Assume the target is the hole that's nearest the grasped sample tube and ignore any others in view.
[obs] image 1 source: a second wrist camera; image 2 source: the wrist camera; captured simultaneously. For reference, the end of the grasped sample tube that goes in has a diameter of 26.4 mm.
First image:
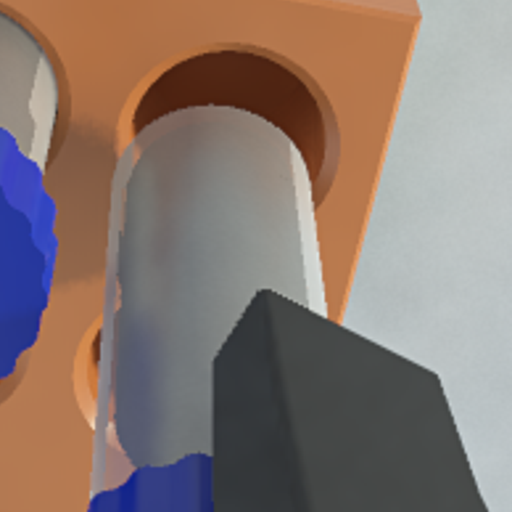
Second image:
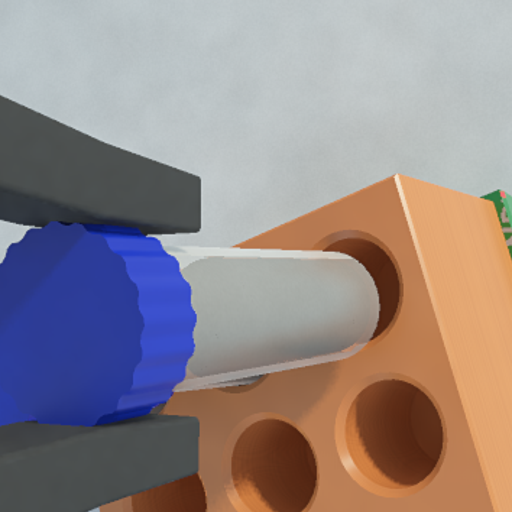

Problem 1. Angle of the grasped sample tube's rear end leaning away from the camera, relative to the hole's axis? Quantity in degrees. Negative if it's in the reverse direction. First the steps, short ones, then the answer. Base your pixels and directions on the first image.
Leading end at (210, 191)
30 mm back along its center line: (214, 313)
If it were straight, that would be at (210, 301)
The difference has a component of 13.0 px away from the camera
At about 7.41 px/mm, that's 13.0 / 7.41 = 1.8 mm
Its rear end leans asin(1.8 / 30) = 3° that way, so its leading end points towards the camera
=> 3
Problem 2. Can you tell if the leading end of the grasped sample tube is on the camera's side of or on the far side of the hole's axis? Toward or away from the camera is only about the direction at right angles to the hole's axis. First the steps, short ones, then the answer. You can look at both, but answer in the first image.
The first image: leading end at (210, 191), hole at (227, 149)
The second image: leading end at (332, 306), hole at (348, 291)
Let g be the gap along the axis, d the offset away from the first image's camera, and s the offset to the right in the first image
s ≈ -2.3 mm
In the first image it looks 5.6 mm out along the axis: 0.41 g + 0.91 d + 0.01 s = 5.6
In the second image it looks 3.7 mm out along the axis: 0.49 g - 0.47 d - 0.73 s = 3.7
Solving: g = 7.0 mm, d = 3.0 mm
=> Far side
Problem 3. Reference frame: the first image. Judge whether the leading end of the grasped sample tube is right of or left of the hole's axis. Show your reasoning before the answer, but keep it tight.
Leading end at (210, 191), hole at (227, 149)
Gap along the axis ≈ 7.1 mm
Pushed straight in, it lands at (210, 169)
Its miss has a component of 17.1 px left
Scale that way ≈ 7.32 px/mm
Offset = 17.1 / 7.32 = 2.3 mm
=> Left
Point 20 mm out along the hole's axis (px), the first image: (229, 214)
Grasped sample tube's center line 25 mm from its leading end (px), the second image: (279, 310)
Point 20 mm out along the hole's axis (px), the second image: (306, 289)
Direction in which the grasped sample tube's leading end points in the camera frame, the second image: [0.44, -0.05, 0.90]
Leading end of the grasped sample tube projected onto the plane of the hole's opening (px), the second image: (346, 306)
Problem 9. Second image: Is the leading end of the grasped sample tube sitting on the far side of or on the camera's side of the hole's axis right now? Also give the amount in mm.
0.4 mm to the far side
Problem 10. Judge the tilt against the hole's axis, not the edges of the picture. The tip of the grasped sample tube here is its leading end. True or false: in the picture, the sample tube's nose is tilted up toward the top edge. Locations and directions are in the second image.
True
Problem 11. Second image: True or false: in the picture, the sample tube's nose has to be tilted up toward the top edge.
False
